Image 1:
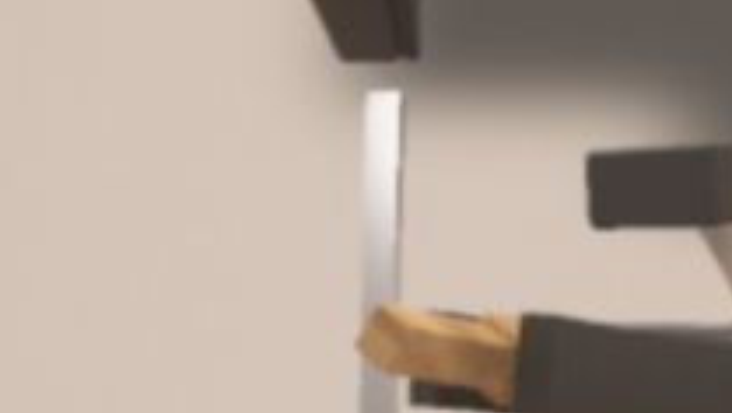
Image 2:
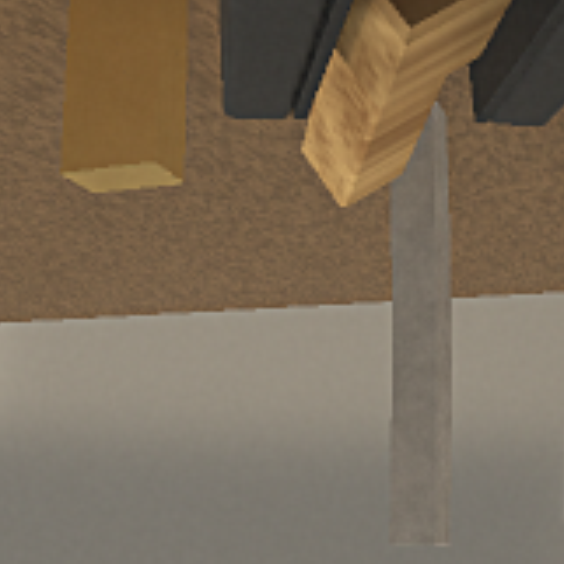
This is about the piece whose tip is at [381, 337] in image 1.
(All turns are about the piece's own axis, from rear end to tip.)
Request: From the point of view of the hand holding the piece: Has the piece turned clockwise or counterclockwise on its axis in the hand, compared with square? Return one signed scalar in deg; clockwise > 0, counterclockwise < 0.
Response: -30
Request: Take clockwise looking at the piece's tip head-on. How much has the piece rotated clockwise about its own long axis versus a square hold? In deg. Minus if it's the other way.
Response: +30
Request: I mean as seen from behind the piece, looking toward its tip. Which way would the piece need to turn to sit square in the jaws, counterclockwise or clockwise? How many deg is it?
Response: Clockwise, 30°
